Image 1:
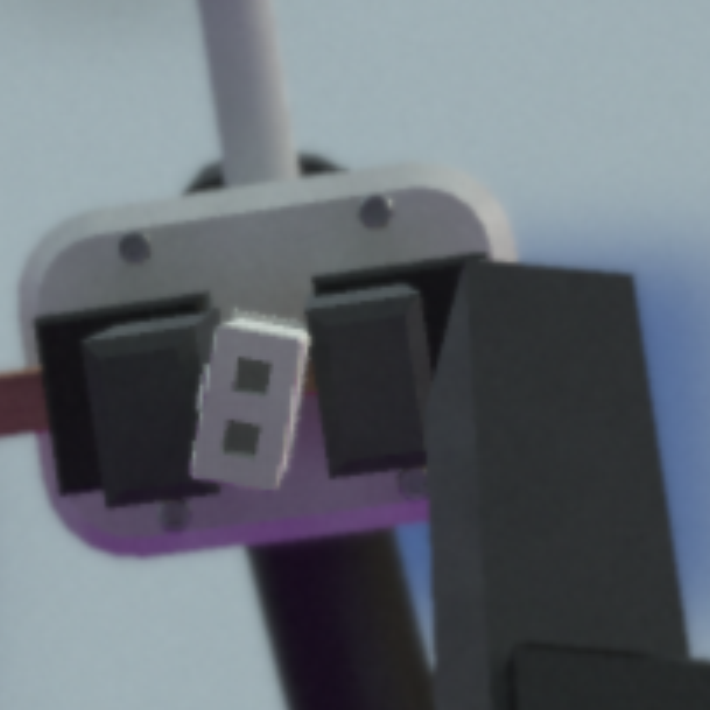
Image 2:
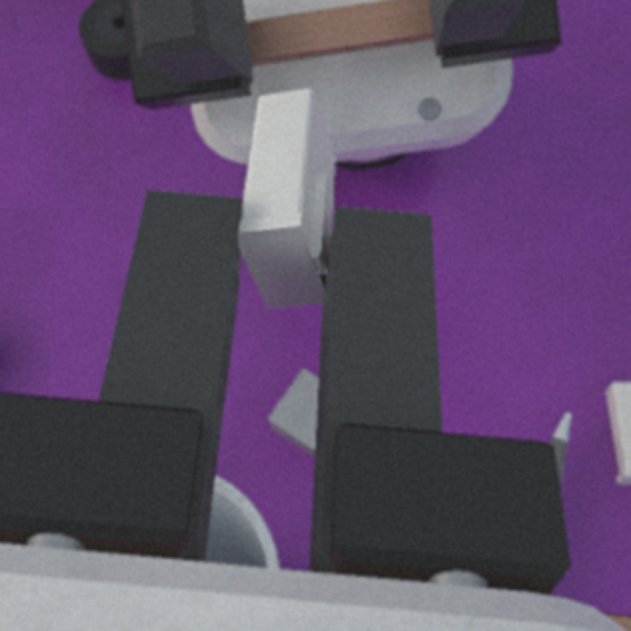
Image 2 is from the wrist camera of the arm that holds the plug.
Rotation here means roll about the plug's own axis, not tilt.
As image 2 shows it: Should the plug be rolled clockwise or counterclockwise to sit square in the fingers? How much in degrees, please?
18° clockwise
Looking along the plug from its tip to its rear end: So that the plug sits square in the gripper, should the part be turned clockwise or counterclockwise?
Counterclockwise
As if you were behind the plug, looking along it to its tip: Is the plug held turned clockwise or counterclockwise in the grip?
Counterclockwise
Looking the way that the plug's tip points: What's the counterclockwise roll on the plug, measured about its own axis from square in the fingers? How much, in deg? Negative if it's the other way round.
18
